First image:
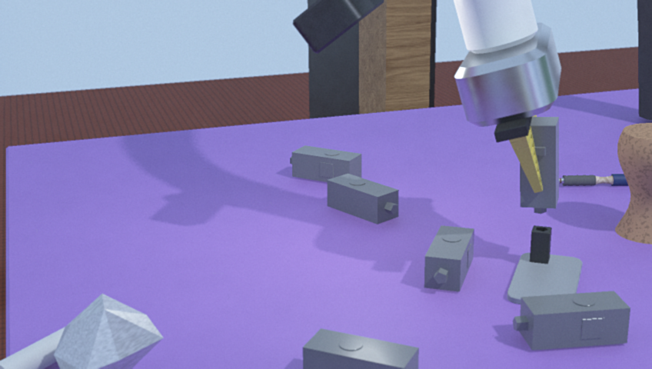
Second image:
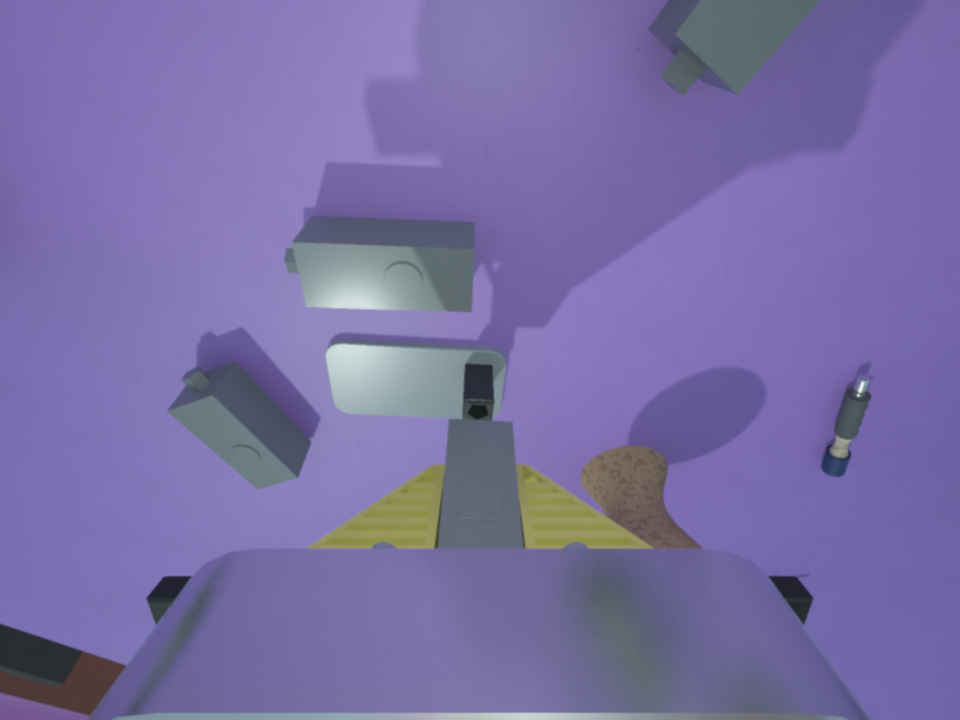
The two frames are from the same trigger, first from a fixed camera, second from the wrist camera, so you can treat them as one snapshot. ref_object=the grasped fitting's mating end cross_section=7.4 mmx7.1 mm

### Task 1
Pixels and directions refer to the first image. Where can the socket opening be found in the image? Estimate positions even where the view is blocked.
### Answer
(541, 229)

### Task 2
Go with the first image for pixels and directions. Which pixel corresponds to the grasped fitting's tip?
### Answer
(539, 211)

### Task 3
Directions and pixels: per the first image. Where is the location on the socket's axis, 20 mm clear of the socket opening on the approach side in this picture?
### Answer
(543, 197)

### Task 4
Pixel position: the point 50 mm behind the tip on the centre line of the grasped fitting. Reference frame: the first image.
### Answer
(539, 129)

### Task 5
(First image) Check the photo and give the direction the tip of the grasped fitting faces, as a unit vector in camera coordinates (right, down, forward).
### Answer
[0.07, 0.95, 0.31]

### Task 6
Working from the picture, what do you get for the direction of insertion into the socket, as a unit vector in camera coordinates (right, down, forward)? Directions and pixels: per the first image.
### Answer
[0.01, 0.95, 0.32]

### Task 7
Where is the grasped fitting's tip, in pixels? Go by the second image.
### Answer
(478, 430)

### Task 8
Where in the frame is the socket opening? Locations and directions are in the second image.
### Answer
(478, 411)

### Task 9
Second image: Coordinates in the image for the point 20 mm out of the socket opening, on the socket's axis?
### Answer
(478, 456)

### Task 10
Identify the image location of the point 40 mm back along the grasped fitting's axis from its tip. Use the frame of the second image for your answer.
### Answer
(478, 539)

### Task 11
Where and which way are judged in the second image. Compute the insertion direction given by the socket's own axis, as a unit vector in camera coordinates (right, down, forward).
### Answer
[-0.01, -0.62, 0.79]

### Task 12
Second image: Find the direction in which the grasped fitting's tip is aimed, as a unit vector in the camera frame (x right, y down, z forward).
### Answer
[0.00, -0.57, 0.82]

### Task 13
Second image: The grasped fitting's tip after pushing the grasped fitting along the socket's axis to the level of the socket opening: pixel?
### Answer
(478, 408)

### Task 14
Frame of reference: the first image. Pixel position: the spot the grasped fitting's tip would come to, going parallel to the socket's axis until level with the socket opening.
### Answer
(538, 228)

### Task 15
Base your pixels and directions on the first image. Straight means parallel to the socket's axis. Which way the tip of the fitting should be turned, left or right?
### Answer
It should be turned to the left.

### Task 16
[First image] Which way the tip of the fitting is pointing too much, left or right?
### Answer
It points too much to the right.

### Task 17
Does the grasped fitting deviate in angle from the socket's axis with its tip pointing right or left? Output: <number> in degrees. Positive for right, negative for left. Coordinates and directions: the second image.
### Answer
0
